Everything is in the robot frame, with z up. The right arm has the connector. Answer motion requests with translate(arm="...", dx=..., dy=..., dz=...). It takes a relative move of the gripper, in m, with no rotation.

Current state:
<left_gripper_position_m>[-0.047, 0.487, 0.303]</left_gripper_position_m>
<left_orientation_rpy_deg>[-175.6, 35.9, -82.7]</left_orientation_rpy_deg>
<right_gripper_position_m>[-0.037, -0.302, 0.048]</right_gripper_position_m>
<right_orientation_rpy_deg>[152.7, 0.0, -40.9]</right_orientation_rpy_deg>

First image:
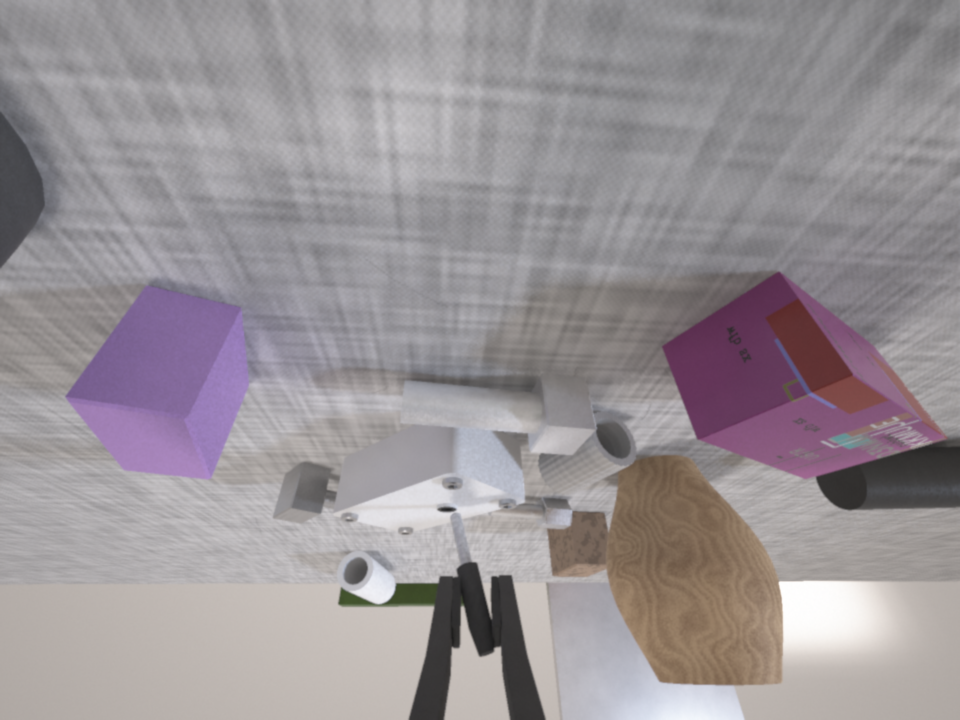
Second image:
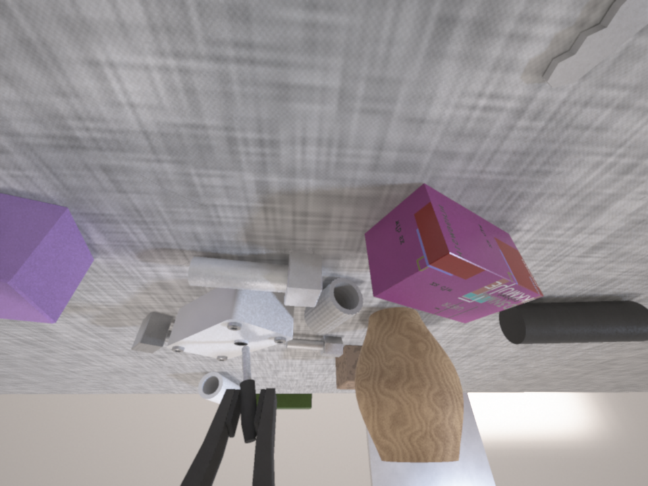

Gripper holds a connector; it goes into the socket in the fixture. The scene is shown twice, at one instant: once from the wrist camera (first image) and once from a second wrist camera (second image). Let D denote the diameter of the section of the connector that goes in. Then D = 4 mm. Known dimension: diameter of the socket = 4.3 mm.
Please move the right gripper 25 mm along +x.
translate(arm="right", dx=0.025, dy=0.000, dz=0.000)

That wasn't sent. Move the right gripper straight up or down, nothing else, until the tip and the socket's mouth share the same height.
translate(arm="right", dx=0.000, dy=0.000, dz=-0.002)

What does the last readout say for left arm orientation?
[-175.6, 35.9, -82.7]
